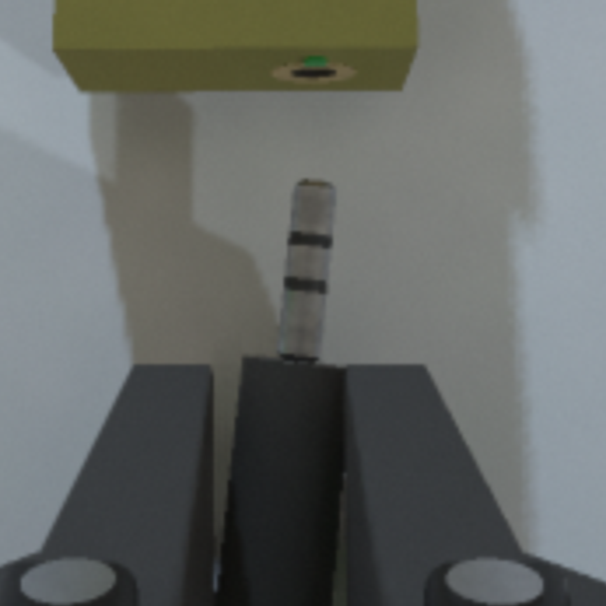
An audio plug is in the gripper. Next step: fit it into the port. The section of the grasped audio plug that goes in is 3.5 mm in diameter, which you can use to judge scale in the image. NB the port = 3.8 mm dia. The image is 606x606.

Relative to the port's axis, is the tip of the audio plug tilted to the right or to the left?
right
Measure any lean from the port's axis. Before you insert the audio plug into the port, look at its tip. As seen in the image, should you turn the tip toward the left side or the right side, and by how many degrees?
The left side, 7.0 degrees
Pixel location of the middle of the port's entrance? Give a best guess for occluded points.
(313, 72)
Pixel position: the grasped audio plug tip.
(316, 181)
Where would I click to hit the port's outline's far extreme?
(313, 77)
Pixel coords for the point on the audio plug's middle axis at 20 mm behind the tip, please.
(289, 442)
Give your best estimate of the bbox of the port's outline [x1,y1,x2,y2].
[290, 67, 336, 77]
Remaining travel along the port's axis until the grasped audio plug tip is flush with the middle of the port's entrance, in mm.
9 mm
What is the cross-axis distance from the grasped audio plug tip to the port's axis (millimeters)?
0
